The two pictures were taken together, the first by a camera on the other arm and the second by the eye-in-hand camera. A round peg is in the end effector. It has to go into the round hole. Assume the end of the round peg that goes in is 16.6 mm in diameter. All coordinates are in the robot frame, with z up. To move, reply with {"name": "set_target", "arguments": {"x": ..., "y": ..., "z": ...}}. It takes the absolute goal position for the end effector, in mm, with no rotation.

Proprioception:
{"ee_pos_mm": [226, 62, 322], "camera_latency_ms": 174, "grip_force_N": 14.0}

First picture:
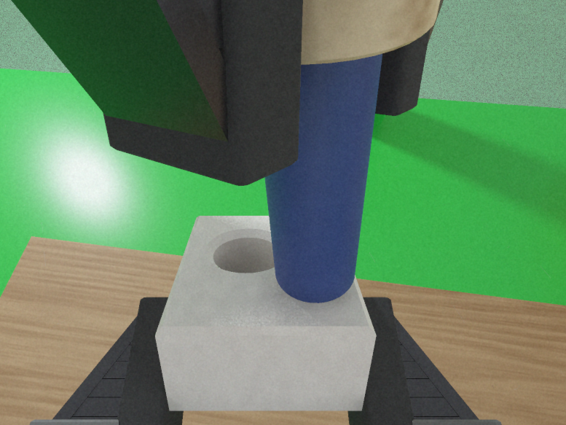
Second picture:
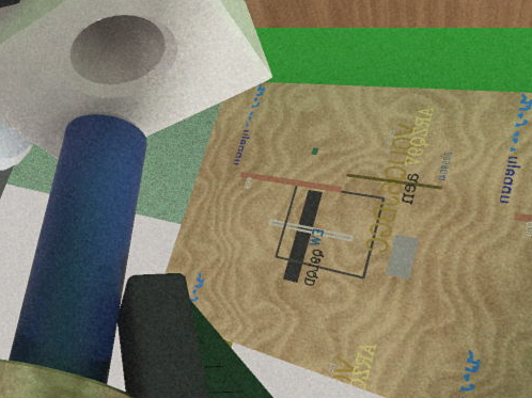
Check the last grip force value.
14.0 N

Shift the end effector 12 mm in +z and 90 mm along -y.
{"name": "set_target", "arguments": {"x": 226, "y": -28, "z": 334}}
